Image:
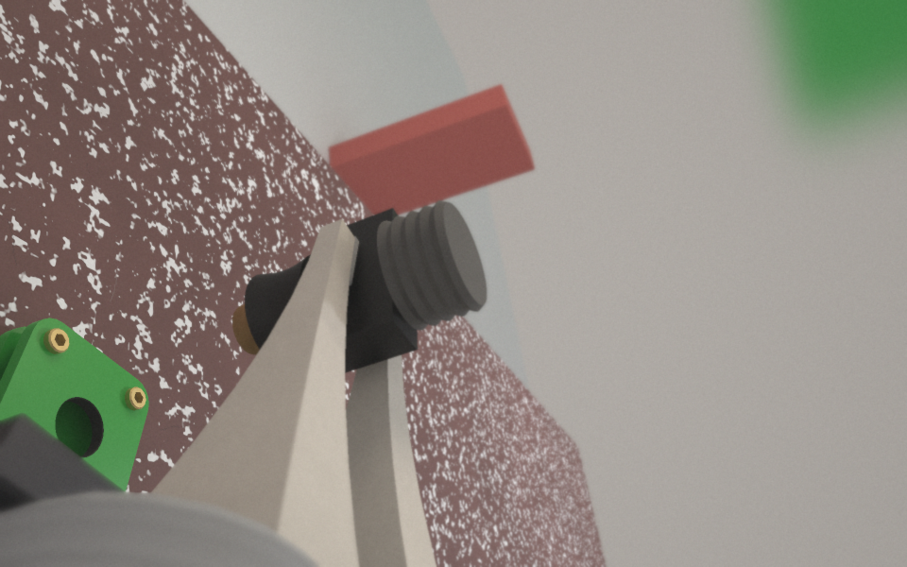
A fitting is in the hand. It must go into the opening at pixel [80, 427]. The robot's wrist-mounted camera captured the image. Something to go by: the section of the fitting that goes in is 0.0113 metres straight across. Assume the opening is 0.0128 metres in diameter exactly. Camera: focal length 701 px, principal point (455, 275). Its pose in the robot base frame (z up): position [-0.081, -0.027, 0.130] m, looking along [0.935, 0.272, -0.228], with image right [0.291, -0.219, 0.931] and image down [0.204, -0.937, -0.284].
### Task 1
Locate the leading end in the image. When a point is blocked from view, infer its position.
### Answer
(248, 330)
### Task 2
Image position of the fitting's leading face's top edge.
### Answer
(240, 307)
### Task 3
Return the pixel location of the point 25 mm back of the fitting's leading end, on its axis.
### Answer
(349, 294)
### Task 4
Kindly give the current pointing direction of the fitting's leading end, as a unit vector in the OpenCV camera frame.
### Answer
[-0.91, 0.32, 0.26]
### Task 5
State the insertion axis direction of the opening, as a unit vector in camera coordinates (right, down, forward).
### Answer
[-0.93, 0.28, 0.23]
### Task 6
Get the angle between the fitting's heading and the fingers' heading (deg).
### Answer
90 deg
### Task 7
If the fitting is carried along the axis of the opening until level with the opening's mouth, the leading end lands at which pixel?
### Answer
(97, 377)
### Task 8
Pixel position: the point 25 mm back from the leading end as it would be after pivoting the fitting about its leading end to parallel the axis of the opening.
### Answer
(351, 298)
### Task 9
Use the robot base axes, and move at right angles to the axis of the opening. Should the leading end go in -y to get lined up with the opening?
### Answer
Yes
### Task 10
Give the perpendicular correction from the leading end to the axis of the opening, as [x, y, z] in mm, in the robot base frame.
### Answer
[-6.0, -11.5, 0.0]
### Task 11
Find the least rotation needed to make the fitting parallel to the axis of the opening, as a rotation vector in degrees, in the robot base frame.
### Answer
[2, 2, 0]
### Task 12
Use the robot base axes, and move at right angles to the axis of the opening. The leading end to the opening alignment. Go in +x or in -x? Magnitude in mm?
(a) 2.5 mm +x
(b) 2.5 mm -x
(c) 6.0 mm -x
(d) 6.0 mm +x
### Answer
c
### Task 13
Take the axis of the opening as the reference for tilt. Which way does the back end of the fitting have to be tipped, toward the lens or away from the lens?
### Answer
Away from the lens
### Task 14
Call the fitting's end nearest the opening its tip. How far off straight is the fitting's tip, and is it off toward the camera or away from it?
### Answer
2°, away from the camera
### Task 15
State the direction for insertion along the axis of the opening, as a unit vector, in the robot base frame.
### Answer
[0.00, 0.00, -1.00]
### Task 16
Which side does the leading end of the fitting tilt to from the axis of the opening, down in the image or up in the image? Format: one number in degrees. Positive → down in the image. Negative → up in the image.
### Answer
2
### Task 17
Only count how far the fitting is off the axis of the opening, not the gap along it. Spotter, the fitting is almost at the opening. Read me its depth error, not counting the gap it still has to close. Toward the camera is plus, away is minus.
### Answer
-8.7 mm
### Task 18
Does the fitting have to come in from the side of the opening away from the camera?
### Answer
Yes
